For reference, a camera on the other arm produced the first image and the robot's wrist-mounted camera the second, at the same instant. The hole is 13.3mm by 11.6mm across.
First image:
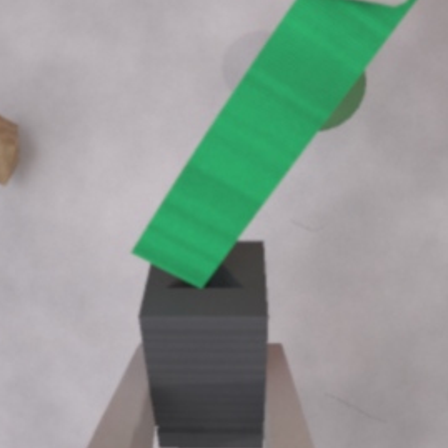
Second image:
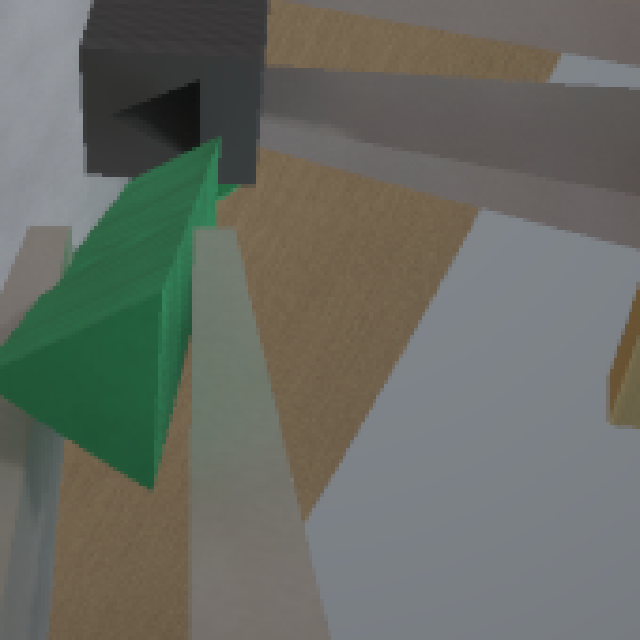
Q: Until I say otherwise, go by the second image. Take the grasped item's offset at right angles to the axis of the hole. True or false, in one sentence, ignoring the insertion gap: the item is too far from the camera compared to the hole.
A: True, it is too far from the camera.
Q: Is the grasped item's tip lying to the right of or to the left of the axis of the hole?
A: right
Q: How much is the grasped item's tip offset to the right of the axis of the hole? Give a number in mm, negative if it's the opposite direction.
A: 3.7
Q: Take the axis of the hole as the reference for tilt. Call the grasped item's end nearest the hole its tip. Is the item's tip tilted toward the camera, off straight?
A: No.
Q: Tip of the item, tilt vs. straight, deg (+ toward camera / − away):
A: -32°
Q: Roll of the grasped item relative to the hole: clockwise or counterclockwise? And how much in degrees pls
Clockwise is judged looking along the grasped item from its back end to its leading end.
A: 0°
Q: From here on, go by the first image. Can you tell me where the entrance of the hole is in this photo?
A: [206, 274]
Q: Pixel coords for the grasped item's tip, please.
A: [168, 257]
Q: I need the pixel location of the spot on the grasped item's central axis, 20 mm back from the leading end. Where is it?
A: [233, 162]
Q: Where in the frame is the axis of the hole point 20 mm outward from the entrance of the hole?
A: [202, 168]
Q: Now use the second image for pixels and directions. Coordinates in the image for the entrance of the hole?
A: [169, 119]
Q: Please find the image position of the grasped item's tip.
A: [188, 183]
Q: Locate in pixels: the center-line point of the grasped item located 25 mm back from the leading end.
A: [173, 217]
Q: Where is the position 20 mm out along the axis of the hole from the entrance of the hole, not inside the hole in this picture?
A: [151, 225]
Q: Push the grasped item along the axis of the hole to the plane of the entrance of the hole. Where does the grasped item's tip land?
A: [192, 156]
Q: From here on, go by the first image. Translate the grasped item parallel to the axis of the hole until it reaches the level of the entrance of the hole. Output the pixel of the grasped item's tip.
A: [171, 285]
